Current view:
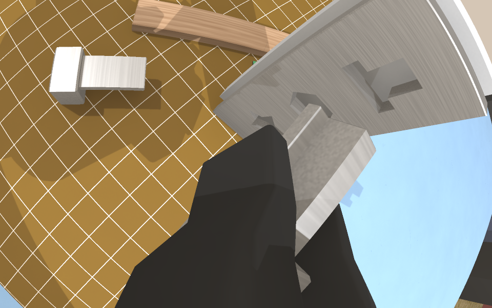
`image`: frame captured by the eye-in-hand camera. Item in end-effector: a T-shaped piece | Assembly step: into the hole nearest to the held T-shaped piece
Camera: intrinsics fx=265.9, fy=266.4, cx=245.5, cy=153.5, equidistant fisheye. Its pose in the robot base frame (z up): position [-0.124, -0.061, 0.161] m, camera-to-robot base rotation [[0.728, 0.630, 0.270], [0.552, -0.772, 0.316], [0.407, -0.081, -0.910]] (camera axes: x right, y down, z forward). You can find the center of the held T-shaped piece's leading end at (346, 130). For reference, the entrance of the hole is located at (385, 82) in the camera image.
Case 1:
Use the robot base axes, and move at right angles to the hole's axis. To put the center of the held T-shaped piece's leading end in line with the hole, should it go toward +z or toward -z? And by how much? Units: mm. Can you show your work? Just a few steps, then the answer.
Move to the right ≈ 4.6 mm, along [0.81, 0.00, 0.59]
Move further from the camera ≈ -4.2 mm, along [0.59, 0.00, -0.81]
z: 4.6 × 0.59 + -4.2 × -0.81 = 6.1 mm
So: 6.1 mm +z
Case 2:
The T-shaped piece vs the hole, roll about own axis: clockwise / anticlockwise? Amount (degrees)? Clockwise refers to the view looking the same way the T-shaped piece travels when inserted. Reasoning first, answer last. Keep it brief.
Across its leading end, its midline runs from (325, 123) to (371, 138)
Matched to the hole, that would run from (329, 129) to (366, 132)
So it's rolled about 18° clockwise
So: 18 degrees clockwise
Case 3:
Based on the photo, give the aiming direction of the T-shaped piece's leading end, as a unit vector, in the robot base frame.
[0.01, 0.97, 0.25]
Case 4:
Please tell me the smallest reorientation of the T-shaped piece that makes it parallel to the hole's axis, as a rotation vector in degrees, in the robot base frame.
[-15, 0, 1]
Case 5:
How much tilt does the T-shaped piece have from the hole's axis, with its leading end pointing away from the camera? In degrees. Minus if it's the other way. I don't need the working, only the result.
-12
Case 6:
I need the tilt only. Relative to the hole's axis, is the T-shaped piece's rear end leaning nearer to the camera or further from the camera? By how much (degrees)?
12 degrees further
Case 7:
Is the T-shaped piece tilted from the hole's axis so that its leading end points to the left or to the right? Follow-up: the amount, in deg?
9 degrees right
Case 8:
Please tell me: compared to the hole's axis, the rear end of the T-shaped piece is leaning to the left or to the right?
left
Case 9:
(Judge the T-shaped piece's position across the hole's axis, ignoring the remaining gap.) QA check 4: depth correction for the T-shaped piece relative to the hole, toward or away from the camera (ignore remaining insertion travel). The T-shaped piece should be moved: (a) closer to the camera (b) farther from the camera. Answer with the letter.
a
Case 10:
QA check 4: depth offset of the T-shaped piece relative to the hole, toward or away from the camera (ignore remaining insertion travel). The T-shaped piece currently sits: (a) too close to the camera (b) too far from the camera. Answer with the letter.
b
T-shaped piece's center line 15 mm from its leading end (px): (314, 173)
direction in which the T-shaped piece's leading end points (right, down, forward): [0.64, -0.76, 0.08]
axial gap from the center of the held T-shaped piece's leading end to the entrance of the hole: 19.5 mm
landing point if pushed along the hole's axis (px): (368, 85)
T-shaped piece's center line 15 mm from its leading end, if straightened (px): (323, 174)
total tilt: 15 degrees
